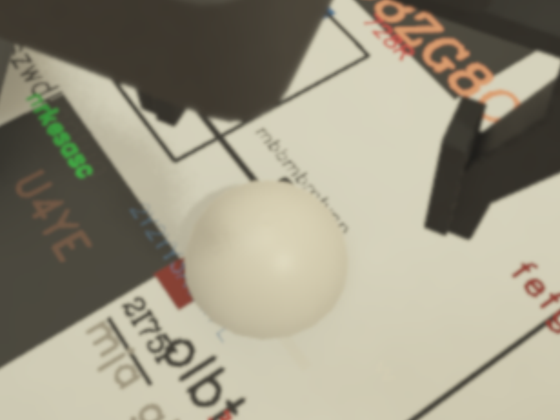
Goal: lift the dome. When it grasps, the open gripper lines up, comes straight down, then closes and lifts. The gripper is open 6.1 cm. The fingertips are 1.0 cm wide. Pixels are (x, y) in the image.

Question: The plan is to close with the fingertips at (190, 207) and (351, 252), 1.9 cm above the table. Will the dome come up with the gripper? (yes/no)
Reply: no
